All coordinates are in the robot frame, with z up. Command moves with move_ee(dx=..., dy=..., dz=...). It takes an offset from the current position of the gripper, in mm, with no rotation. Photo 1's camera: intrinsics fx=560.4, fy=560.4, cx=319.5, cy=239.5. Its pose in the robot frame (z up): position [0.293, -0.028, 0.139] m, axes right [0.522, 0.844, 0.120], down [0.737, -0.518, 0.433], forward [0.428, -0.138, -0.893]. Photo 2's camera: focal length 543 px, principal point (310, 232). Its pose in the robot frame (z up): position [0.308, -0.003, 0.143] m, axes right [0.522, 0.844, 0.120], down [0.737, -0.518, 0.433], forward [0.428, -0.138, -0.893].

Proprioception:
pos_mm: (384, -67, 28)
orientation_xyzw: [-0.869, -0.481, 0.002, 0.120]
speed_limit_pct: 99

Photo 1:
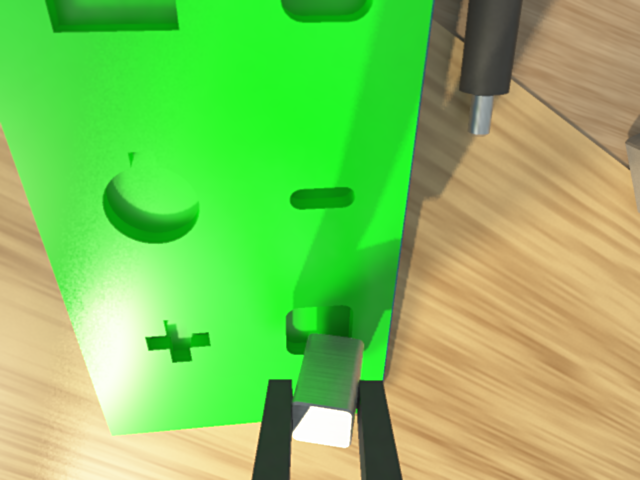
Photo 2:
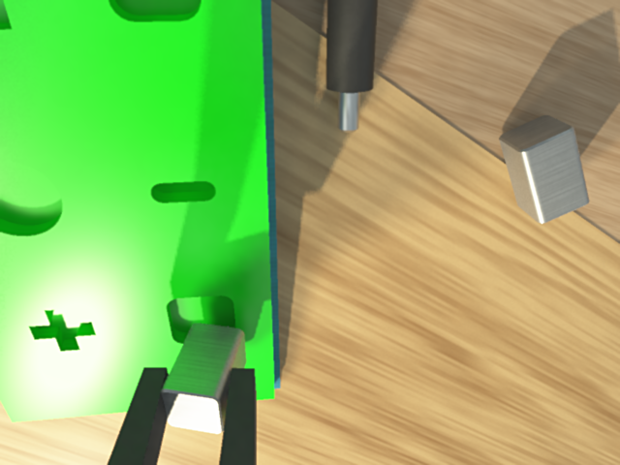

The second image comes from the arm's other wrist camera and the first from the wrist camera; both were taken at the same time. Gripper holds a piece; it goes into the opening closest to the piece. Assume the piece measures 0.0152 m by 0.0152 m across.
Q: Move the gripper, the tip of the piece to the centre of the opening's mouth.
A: move_ee(dx=-9, dy=0, dz=-1)
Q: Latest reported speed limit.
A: 99%
